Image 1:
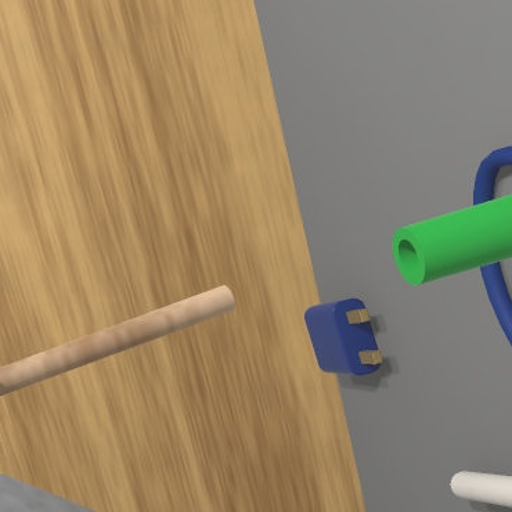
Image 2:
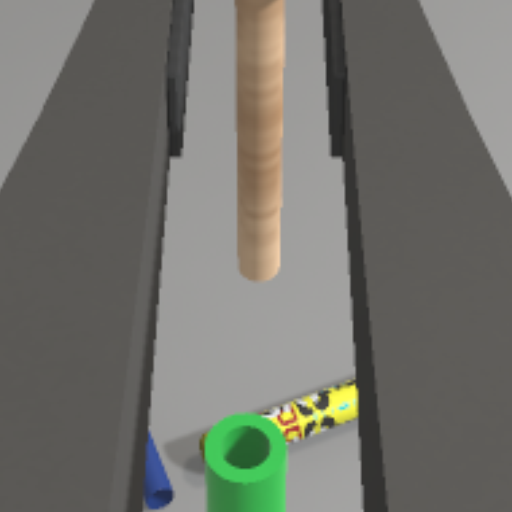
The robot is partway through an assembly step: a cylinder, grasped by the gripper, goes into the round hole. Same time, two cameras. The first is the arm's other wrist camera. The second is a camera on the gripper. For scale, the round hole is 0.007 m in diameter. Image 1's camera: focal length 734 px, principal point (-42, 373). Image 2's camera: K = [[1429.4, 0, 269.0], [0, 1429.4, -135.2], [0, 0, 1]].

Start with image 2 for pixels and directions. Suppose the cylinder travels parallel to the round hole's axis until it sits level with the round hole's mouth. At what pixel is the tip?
(259, 438)

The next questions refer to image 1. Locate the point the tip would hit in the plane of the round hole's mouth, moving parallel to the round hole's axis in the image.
(403, 245)

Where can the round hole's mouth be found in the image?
(408, 256)

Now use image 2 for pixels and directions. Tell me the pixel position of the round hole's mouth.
(245, 447)

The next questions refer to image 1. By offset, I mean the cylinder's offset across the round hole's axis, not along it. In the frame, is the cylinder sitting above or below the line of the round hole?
Above

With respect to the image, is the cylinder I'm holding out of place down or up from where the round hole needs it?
up

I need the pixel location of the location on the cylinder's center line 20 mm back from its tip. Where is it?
(132, 332)

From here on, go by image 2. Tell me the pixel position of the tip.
(258, 264)

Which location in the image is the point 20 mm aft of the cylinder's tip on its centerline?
(259, 161)

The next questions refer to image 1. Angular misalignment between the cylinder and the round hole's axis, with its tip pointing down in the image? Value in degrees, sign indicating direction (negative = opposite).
-4

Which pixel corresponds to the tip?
(228, 297)

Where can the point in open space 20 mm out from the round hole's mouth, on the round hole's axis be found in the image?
(301, 288)

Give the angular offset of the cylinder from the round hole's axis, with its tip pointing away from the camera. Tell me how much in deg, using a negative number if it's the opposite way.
+7

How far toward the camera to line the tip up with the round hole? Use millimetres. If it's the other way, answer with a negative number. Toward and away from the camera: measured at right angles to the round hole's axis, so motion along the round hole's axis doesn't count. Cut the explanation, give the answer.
0

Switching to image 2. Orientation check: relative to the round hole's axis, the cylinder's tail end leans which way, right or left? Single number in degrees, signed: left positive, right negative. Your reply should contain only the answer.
0

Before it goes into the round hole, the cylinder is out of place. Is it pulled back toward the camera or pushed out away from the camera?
Pushed out
